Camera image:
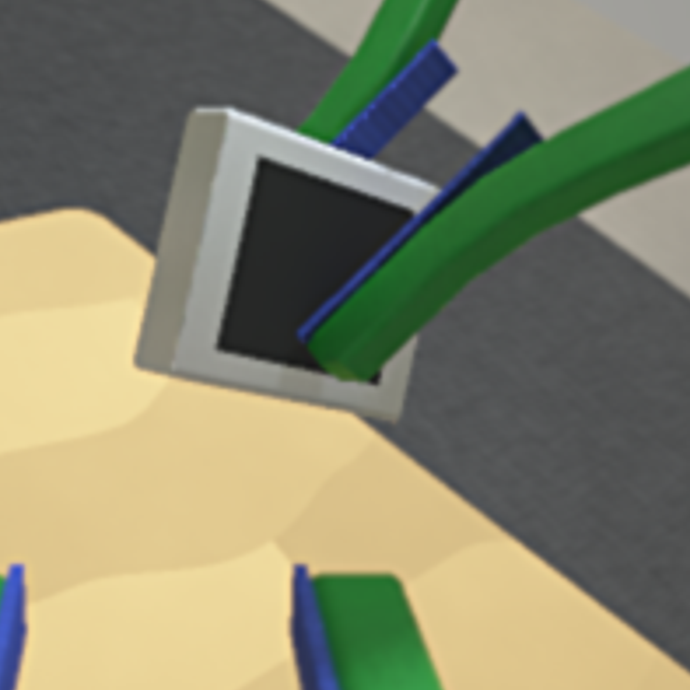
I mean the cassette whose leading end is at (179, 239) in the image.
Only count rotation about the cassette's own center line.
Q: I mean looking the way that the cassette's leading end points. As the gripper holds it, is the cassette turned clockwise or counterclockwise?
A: clockwise

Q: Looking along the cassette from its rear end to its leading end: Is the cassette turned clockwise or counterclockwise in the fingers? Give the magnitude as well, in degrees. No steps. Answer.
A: clockwise, 30°
